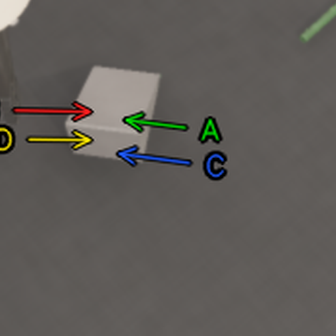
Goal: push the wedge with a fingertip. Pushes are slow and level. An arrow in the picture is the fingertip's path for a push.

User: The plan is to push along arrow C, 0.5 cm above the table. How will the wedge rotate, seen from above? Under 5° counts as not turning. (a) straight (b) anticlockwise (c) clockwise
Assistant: c

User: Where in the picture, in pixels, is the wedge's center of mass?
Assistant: [113, 116]

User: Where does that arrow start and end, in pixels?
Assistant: From [189, 163] to [119, 153]
